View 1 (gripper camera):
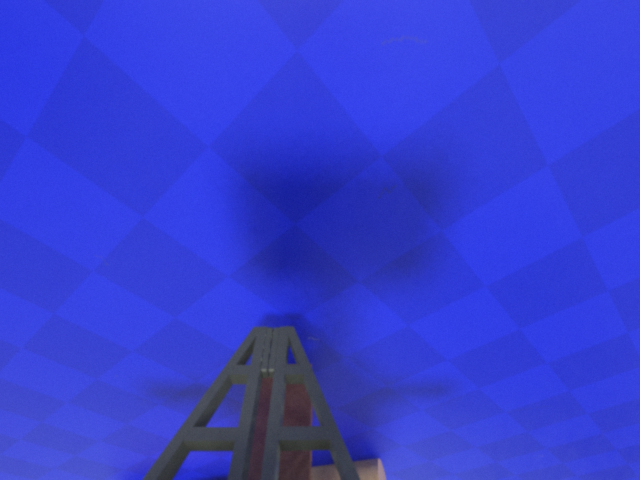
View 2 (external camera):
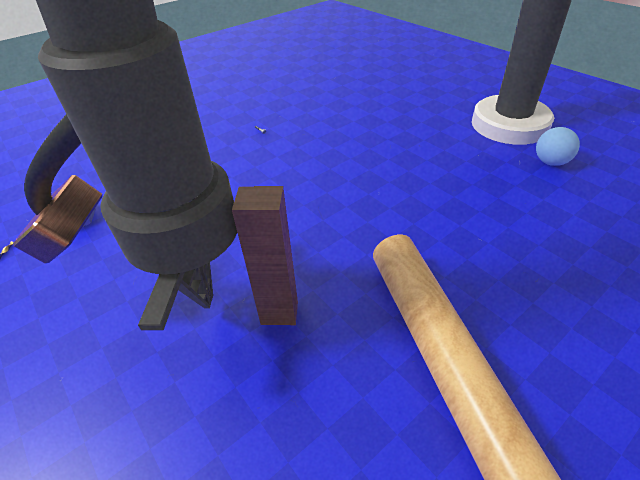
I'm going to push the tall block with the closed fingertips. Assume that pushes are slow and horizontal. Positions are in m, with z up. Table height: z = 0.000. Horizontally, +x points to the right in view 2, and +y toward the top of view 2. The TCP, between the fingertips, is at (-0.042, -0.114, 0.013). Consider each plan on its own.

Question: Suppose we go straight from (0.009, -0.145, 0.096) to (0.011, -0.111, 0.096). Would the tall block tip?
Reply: Yes

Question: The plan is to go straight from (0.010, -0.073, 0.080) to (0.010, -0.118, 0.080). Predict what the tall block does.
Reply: It starts to tip over.
